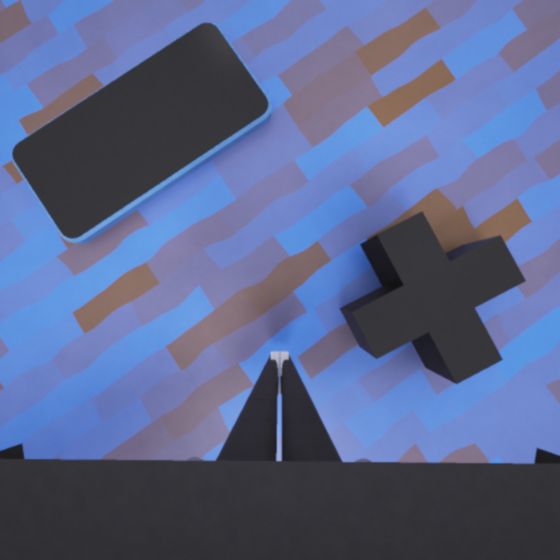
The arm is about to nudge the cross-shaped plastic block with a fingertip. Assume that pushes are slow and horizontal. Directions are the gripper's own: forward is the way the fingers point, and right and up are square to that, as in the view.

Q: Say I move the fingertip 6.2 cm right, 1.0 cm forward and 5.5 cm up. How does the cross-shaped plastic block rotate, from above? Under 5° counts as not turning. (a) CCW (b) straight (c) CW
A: c

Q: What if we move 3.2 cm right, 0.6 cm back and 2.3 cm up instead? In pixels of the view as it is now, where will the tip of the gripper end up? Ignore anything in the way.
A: (339, 324)

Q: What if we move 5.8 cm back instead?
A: (279, 429)
